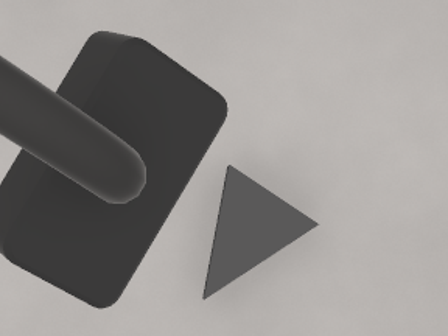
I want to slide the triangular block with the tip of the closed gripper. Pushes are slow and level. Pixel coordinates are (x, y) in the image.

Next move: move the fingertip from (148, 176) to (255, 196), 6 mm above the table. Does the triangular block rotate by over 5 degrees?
Yes
